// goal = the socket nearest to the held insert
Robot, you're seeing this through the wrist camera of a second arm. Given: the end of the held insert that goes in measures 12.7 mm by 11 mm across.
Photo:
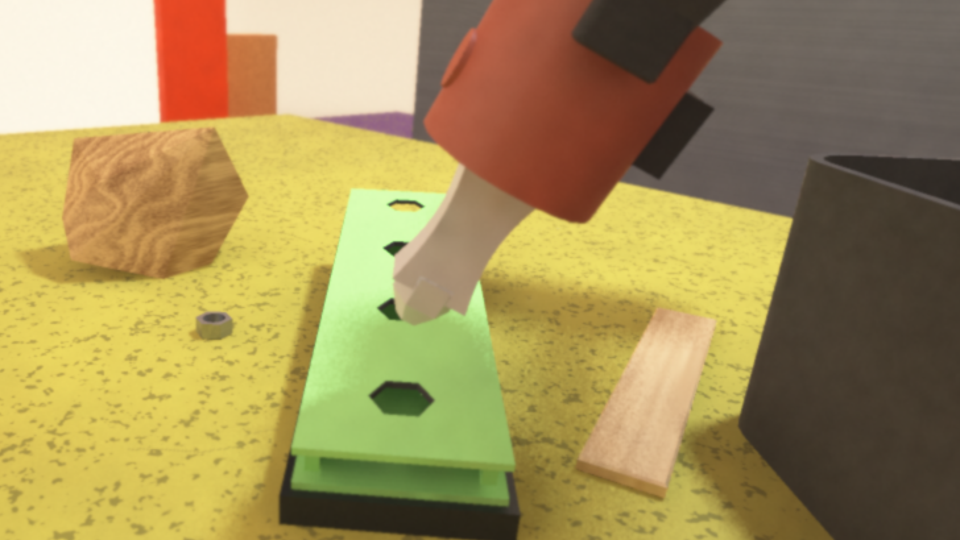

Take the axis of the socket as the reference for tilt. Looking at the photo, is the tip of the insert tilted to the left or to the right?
To the left.

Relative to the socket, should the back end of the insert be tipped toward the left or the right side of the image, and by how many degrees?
Toward the left side, 25 degrees

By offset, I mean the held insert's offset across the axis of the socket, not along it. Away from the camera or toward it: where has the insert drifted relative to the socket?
Away from it

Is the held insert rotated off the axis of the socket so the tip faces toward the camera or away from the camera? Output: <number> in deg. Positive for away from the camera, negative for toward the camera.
1
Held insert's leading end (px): (408, 316)
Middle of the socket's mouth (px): (401, 397)
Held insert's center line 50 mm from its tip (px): (554, 95)
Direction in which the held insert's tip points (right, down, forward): [-0.45, 0.76, 0.46]

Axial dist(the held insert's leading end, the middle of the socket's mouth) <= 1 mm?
No
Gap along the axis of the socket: 17.0 mm
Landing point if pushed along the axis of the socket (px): (402, 387)
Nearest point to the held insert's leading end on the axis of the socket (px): (407, 326)
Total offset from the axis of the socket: 3.9 mm
